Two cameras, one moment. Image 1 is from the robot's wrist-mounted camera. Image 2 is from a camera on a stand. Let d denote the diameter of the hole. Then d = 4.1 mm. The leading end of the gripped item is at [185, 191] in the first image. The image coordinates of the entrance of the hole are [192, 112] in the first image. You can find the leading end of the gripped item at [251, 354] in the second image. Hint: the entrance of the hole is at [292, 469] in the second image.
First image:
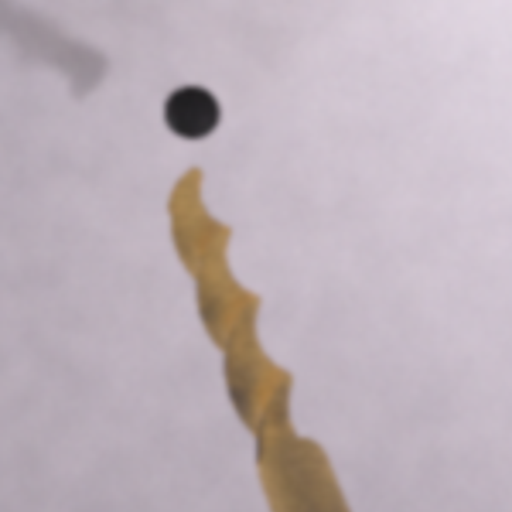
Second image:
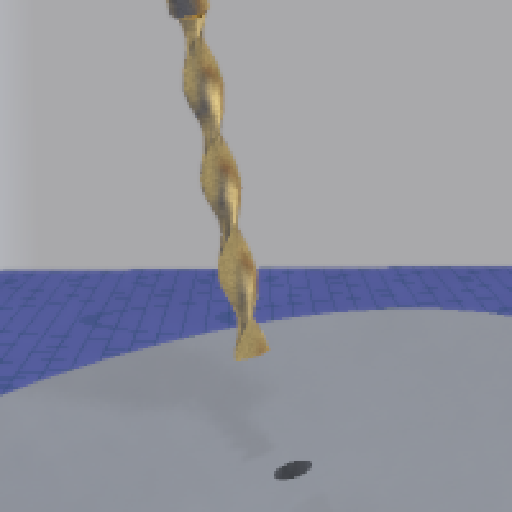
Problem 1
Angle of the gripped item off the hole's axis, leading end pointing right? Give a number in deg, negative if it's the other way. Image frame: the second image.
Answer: -7.1
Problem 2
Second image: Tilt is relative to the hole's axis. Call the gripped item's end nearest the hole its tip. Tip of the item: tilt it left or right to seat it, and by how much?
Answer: Right by 7.1°
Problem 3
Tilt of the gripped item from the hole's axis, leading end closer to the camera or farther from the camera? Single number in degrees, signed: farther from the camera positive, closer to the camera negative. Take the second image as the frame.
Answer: 4.2
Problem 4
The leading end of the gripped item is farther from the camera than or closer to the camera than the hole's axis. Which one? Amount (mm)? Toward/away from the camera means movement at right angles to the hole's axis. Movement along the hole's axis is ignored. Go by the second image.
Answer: farther, 0.7 mm
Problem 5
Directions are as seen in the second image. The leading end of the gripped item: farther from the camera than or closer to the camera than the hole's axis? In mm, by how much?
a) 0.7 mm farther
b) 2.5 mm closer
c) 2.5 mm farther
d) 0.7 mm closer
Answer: a
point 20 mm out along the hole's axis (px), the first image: [200, 248]
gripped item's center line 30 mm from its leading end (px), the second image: [199, 65]
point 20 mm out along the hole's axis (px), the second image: [233, 288]
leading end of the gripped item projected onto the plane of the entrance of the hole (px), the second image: [288, 468]
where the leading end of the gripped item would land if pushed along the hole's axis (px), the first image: [180, 109]
